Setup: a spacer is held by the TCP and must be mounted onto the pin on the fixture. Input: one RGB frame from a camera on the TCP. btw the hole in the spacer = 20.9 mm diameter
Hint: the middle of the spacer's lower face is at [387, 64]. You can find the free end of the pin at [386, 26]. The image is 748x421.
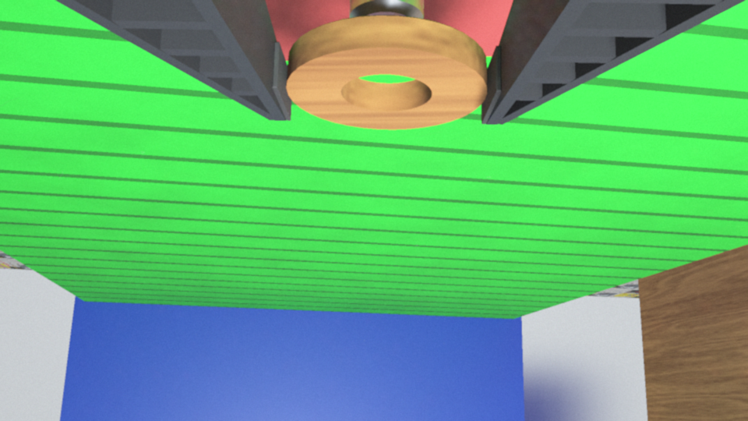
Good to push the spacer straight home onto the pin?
Yes. It's lined up and straight, so push it straight on.
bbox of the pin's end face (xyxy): [357, 11, 414, 40]
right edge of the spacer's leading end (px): [485, 66]
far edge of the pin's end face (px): [386, 40]
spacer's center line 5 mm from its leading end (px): [386, 84]
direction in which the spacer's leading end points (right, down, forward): [0.03, -0.97, 0.25]
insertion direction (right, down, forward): [0.02, -0.97, 0.25]
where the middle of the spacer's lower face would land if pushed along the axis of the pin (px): [387, 27]
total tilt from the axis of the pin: 0°
